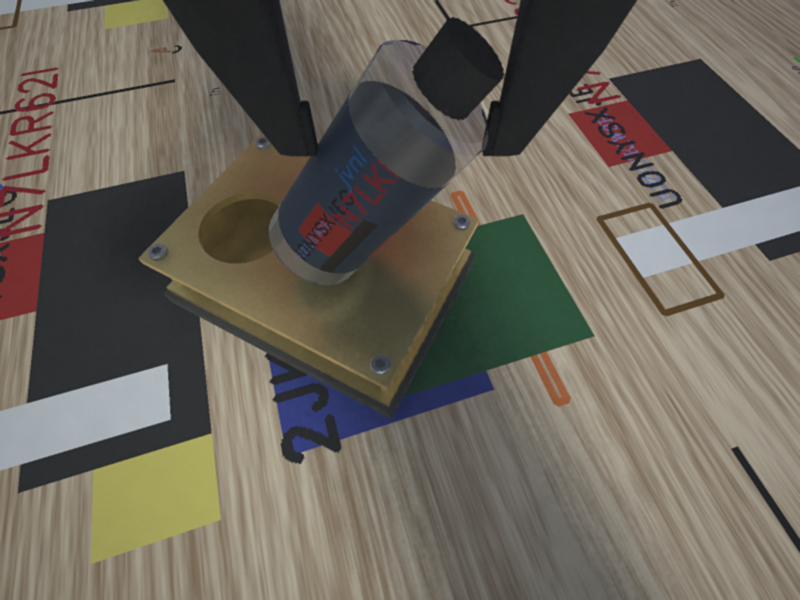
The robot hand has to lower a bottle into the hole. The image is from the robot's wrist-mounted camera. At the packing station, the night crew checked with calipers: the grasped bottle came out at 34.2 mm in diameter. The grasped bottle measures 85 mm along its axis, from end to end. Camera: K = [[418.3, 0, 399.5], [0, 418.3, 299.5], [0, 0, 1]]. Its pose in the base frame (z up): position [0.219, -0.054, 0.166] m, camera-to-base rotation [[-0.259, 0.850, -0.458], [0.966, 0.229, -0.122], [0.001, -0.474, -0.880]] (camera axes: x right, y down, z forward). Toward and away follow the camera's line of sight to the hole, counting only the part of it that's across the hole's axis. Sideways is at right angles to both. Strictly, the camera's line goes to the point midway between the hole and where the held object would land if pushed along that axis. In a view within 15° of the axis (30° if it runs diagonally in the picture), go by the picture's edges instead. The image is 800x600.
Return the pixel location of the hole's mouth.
(243, 226)
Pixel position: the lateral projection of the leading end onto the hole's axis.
(236, 212)
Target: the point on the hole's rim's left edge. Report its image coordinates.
(199, 241)
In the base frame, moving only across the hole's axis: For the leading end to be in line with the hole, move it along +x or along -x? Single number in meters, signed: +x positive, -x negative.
-0.0068
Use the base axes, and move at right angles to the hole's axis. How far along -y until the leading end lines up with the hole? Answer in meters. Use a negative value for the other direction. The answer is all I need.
+0.0338
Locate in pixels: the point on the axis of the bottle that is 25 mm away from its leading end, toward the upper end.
(346, 205)
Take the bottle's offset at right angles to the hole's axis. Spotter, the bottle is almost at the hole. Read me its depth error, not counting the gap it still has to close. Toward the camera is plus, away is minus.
+27.2 mm
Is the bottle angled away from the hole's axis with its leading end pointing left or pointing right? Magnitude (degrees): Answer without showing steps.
left, 31.2°
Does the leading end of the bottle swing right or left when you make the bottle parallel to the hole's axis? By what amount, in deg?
right, 31.2°
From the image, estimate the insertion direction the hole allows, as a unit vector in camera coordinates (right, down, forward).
[0.00, 0.47, 0.88]
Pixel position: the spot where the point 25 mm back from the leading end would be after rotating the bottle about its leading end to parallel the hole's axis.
(299, 197)
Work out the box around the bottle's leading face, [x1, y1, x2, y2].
[272, 209, 350, 282]
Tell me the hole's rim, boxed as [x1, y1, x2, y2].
[198, 193, 288, 263]
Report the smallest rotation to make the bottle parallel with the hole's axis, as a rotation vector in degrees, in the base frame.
[33, 10, 0]
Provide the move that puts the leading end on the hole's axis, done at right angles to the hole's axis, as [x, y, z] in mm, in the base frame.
[-6.8, -33.8, 0.0]
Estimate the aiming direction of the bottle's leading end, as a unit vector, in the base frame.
[0.17, -0.54, -0.83]
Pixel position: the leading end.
(313, 245)
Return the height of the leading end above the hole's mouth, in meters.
0.0087 m
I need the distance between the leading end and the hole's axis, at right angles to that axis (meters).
0.0344 m
